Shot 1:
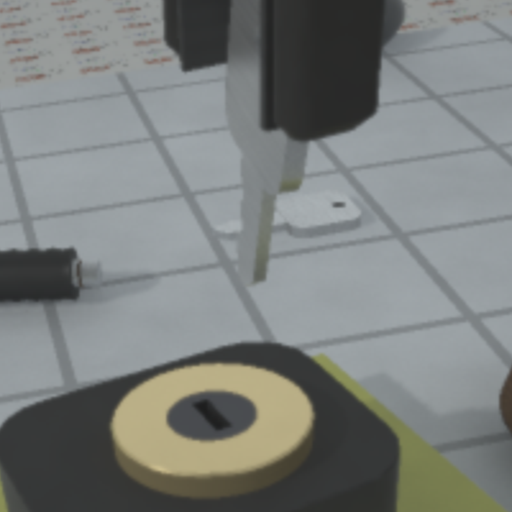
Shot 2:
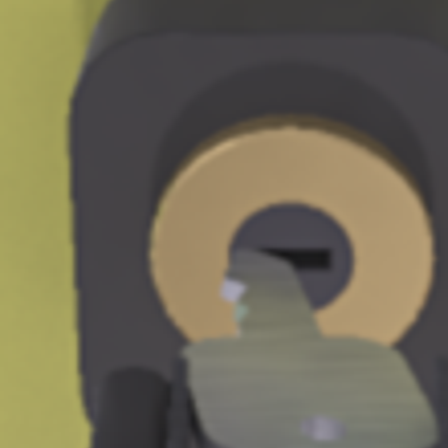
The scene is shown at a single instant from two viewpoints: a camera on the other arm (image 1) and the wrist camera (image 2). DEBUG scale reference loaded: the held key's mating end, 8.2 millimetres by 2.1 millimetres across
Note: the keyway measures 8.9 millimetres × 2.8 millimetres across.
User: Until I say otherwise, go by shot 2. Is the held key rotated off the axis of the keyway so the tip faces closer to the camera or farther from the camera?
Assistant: farther
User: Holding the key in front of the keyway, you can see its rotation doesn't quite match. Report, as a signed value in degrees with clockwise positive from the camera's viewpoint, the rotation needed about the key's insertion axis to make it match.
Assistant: -6 degrees
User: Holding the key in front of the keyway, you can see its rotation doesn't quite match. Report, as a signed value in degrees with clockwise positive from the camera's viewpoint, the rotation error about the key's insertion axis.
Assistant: +6 degrees
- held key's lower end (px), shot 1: [247, 280]
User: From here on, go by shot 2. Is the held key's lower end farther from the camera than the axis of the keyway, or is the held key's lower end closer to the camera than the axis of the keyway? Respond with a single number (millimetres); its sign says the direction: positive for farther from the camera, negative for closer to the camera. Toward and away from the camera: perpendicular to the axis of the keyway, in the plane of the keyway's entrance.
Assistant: -9
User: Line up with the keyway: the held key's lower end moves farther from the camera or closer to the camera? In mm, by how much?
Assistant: farther, 9 mm
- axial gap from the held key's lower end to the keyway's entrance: 18 mm
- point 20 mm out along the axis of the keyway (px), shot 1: [203, 295]
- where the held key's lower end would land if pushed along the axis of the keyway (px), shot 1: [251, 385]
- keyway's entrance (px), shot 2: [291, 259]
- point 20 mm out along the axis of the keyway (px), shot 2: [285, 350]
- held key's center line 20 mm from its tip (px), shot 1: [260, 157]
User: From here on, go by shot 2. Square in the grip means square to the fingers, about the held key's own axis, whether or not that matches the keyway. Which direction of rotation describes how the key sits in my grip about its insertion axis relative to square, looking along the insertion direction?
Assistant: Clockwise
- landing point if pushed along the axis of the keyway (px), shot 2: [251, 184]
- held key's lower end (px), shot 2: [242, 259]
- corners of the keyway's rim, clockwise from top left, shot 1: [191, 404], [207, 399], [232, 426], [216, 431]
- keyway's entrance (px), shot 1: [211, 415]
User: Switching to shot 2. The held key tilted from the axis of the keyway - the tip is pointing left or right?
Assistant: left
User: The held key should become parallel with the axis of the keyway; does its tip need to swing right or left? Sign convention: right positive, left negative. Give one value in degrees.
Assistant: 14
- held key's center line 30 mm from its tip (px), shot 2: [307, 410]
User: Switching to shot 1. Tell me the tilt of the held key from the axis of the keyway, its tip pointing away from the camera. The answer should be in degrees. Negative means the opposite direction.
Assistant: 12
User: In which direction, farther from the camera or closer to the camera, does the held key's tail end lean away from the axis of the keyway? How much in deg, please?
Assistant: closer, 12°
